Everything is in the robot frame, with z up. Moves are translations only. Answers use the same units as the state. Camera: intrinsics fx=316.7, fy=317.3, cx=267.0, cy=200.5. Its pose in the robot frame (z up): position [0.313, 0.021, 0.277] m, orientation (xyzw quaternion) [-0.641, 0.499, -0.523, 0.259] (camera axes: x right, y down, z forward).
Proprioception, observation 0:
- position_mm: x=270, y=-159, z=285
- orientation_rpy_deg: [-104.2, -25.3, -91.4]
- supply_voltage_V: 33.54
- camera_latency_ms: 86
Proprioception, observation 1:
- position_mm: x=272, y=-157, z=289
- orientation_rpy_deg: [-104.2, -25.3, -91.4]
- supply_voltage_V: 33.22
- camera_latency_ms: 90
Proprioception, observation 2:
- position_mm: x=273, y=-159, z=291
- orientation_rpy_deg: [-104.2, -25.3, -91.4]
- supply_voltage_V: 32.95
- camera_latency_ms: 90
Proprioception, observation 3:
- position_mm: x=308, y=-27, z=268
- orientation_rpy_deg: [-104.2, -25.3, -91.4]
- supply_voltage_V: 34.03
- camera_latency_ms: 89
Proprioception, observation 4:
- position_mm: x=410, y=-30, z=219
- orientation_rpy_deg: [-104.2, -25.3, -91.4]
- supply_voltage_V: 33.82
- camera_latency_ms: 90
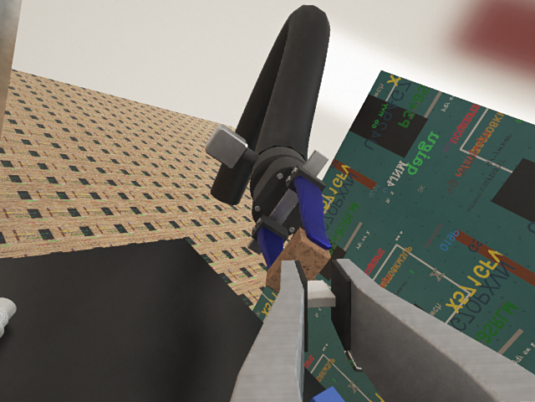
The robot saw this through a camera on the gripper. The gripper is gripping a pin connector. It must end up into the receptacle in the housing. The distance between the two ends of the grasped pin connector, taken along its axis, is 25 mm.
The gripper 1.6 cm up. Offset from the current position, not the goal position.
x=0, y=0, z=16

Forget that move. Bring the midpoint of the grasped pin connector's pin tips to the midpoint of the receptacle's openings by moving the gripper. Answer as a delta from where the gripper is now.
x=23, y=-5, z=-7

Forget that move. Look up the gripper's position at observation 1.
x=272, y=-157, z=289
